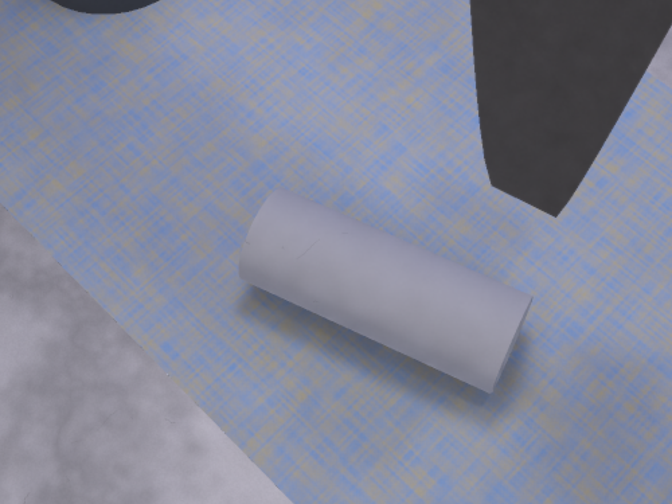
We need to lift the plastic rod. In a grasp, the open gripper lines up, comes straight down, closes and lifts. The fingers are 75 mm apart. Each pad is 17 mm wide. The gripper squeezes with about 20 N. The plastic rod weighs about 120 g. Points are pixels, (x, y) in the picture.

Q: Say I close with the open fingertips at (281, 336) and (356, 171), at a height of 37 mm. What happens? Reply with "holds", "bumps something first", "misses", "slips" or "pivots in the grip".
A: slips
